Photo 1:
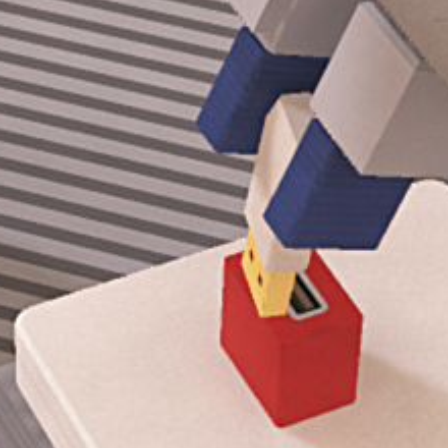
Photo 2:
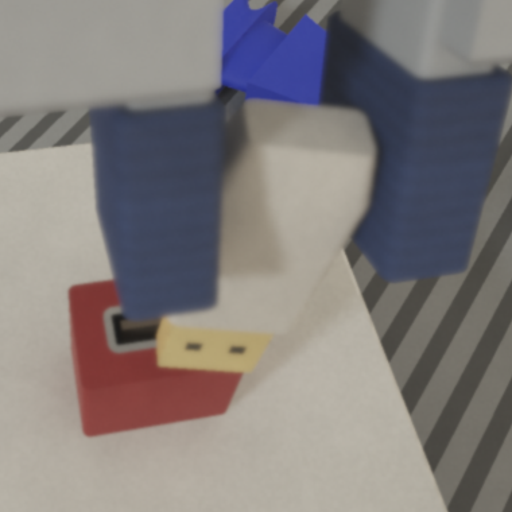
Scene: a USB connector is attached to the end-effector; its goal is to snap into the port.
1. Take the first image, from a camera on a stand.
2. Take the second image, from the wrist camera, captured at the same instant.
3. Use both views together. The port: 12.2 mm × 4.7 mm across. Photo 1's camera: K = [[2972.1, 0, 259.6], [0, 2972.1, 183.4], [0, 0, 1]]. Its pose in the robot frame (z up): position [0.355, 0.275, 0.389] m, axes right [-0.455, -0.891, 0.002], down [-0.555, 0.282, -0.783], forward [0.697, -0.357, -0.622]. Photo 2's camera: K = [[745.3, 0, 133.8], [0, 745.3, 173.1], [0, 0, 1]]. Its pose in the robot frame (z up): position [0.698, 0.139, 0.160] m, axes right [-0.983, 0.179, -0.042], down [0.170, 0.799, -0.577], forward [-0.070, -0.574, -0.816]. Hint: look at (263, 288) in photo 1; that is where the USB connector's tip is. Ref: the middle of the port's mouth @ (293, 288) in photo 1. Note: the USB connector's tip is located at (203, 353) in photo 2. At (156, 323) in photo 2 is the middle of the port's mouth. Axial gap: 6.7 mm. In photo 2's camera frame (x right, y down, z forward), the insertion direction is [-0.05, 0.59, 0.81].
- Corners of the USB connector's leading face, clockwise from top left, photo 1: (240, 262), (266, 259), (286, 315), (260, 318)
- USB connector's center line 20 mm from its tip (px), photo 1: (283, 208)
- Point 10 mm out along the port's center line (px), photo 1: (296, 245)
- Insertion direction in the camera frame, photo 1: [-0.04, 0.73, 0.68]
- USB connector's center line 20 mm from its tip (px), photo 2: (245, 264)
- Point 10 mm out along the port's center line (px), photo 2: (162, 290)
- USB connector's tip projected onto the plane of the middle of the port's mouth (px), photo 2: (197, 373)
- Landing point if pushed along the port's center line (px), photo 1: (261, 317)

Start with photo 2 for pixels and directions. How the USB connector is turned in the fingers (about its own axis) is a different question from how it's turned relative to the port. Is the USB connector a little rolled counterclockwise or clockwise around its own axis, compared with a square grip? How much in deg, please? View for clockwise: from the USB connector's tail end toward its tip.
11° clockwise

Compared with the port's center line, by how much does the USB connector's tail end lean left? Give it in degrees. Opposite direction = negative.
-5

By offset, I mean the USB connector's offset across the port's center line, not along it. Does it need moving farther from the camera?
Yes.

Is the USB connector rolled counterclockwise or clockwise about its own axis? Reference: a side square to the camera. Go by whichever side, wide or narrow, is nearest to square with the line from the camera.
Counterclockwise

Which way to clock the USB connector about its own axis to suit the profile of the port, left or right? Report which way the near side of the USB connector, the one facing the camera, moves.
Right

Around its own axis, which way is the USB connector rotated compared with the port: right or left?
Left

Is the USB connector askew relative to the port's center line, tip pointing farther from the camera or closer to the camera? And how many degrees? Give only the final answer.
6° closer

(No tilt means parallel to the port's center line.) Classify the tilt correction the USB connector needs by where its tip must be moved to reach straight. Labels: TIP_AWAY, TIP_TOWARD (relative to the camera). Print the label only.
TIP_AWAY

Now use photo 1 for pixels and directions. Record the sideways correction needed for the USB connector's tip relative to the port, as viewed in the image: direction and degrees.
Right, 7°

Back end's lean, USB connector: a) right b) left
a

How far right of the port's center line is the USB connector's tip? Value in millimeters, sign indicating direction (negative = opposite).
-4.9

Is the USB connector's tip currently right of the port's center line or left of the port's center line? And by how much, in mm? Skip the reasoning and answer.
4.9 mm left
